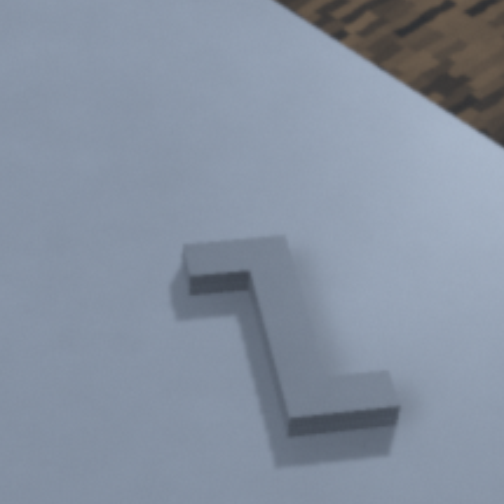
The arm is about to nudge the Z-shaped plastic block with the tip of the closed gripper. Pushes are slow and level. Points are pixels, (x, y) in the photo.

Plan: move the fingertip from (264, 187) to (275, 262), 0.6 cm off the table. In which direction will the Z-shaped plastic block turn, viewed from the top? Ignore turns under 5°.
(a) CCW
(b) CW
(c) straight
c
